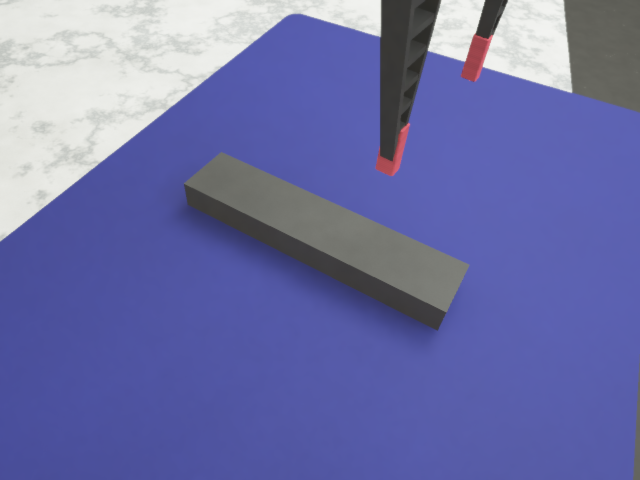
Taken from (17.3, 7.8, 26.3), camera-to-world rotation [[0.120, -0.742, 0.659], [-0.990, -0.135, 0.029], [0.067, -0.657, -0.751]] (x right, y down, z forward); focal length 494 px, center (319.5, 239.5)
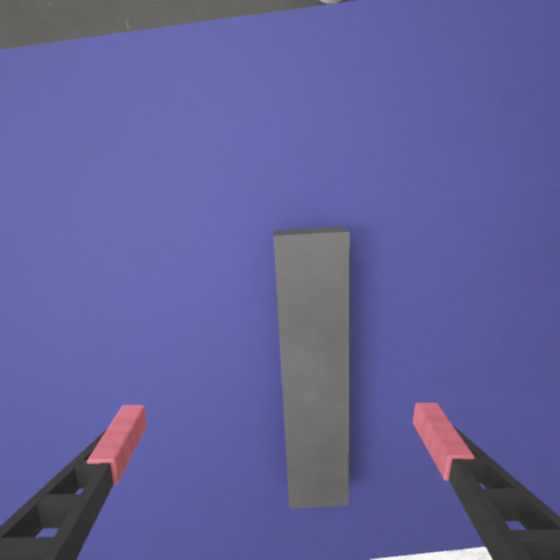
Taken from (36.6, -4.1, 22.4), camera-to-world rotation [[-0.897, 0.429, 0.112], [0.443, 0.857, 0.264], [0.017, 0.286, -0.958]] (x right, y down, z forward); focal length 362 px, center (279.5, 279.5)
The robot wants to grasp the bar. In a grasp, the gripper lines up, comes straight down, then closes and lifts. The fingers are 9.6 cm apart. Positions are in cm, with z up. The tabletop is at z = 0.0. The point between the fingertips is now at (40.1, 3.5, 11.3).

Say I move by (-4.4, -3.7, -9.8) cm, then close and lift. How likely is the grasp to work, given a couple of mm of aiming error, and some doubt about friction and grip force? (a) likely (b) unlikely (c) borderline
c

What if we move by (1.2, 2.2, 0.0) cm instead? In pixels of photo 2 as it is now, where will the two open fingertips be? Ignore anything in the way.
(149, 472) and (403, 469)

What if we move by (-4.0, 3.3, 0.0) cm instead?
(287, 441) and (544, 438)
